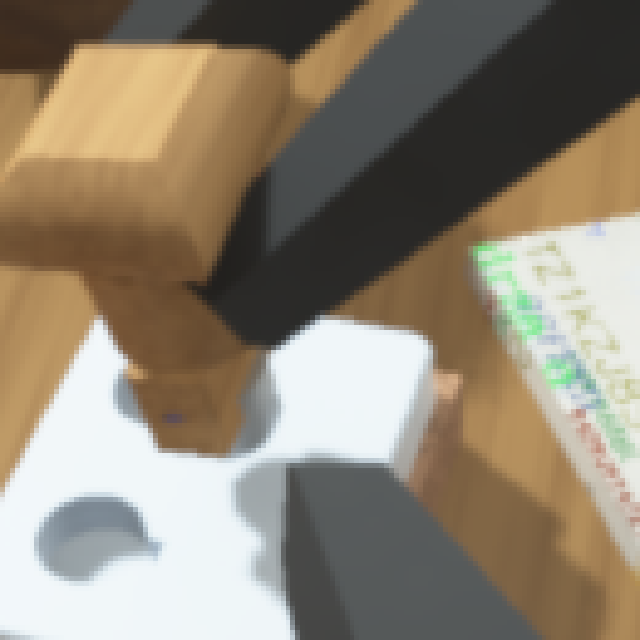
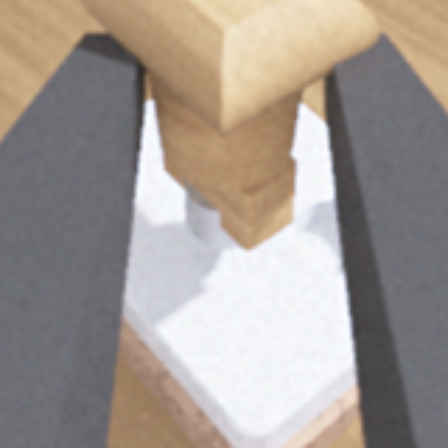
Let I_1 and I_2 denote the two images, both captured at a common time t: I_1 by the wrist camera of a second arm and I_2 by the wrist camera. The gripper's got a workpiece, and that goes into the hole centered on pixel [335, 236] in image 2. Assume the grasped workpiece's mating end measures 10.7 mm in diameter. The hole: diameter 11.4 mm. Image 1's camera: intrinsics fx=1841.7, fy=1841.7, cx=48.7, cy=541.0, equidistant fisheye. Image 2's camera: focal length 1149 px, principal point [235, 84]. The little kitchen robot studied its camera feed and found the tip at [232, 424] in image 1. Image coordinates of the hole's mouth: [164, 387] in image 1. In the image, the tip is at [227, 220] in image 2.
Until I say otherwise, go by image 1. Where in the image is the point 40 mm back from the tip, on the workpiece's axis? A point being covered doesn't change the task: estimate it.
[122, 114]
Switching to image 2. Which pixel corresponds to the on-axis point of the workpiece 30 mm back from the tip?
[226, 49]
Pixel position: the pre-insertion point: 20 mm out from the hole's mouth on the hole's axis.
[338, 147]
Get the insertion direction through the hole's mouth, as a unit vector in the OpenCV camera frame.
[0.05, 0.62, 0.78]
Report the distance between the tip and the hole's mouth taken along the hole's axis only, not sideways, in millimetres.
5.7 mm
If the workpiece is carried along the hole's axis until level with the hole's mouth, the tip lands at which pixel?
[229, 244]
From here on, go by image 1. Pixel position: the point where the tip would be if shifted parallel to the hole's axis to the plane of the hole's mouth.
[238, 462]
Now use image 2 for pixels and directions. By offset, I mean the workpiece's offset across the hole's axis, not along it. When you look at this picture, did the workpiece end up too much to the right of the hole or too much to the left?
left
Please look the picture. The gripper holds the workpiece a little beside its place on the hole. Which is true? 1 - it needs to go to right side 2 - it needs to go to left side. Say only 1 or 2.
1
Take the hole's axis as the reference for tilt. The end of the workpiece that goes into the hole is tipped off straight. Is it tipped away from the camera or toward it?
toward
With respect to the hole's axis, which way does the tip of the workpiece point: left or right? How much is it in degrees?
Left, 3 deg
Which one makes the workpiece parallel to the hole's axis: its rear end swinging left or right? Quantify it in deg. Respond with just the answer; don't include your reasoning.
Left, 3 deg
